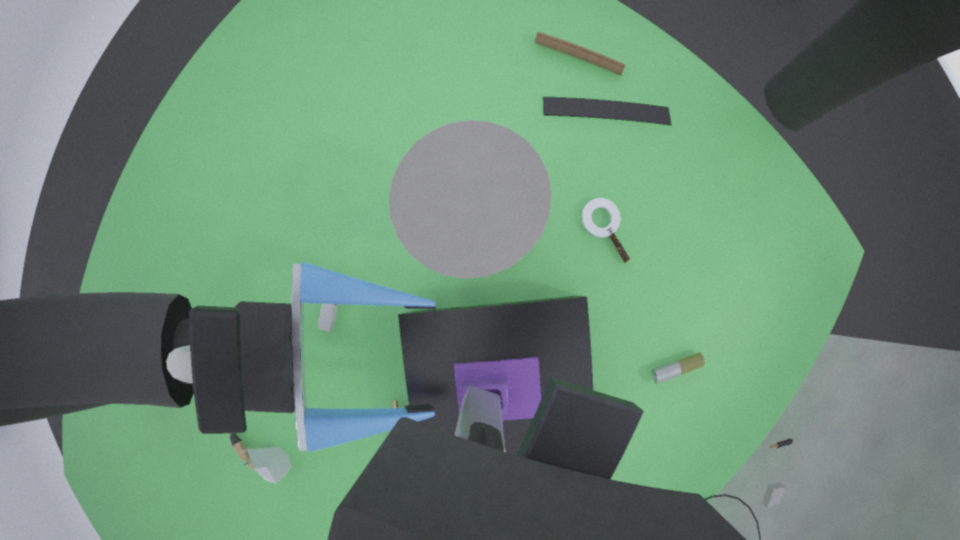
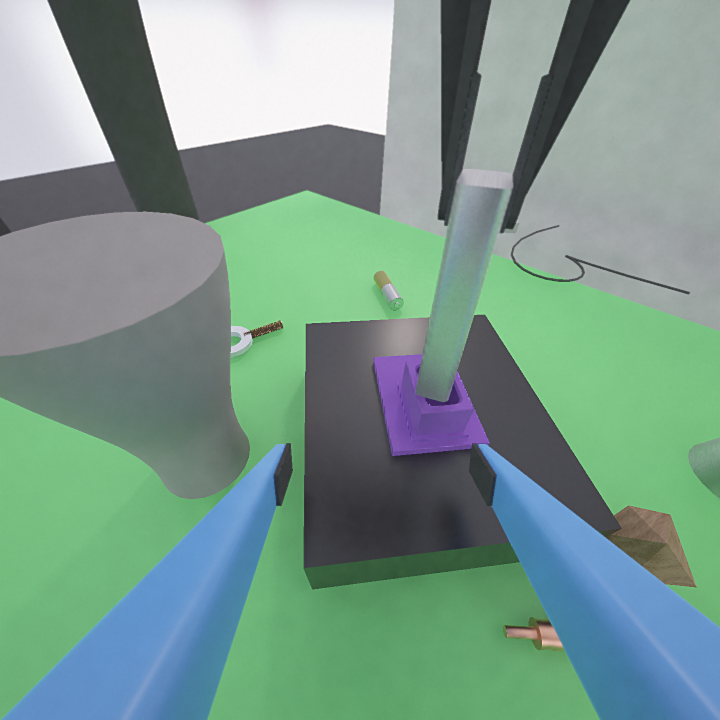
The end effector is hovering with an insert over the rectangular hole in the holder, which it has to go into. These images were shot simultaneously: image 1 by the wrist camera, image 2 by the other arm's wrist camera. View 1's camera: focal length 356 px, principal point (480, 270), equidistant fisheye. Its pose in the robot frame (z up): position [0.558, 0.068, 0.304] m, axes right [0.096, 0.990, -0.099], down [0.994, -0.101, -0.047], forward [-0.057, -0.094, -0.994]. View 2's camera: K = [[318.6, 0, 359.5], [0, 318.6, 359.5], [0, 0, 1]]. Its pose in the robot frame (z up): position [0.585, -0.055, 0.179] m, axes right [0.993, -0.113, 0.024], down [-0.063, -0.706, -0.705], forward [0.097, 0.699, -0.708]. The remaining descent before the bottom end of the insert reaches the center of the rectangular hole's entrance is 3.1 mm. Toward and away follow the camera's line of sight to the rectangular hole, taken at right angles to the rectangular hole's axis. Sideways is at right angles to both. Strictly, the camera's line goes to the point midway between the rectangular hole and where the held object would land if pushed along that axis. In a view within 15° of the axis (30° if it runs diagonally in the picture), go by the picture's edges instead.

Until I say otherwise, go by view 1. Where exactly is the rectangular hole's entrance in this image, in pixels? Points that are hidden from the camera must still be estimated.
(483, 401)
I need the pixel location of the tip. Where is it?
(481, 399)
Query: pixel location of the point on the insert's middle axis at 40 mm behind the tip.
(479, 420)
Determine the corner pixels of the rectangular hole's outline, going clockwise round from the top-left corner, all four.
(465, 391), (500, 389), (502, 410), (467, 412)
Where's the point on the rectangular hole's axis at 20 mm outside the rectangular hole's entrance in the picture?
(481, 410)
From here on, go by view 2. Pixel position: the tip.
(435, 381)
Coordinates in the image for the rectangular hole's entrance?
(437, 383)
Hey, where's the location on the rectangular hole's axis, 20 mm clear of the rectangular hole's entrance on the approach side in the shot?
(446, 352)
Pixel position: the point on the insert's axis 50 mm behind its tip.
(459, 282)
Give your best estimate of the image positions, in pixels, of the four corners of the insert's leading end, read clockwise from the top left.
(423, 361), (454, 368), (447, 403), (414, 394)
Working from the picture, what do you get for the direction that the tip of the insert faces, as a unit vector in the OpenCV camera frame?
[-0.02, 0.76, 0.65]
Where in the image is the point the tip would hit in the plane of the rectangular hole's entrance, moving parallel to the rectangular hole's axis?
(433, 385)
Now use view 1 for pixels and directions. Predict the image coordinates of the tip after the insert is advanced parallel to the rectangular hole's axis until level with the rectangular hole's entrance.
(481, 398)
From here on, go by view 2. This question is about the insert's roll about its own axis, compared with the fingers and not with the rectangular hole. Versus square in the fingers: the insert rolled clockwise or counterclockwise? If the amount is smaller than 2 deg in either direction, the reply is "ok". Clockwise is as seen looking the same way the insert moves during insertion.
ok
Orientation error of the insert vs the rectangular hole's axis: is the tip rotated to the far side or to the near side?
near side
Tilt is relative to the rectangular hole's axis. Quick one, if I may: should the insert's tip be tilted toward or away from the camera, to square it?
Away
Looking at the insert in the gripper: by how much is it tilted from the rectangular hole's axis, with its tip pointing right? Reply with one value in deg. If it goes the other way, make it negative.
2
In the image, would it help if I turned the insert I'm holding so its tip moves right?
No
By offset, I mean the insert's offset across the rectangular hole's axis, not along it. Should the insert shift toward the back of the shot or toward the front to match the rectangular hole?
Toward the back
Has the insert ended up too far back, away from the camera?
No
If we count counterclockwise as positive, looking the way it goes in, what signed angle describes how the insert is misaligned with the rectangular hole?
-26°
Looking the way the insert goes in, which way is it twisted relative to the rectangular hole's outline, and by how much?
Clockwise, 26°
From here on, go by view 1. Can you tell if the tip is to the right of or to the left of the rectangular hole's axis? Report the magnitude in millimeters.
left, 2.0 mm
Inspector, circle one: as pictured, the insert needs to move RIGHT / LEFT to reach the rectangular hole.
Right
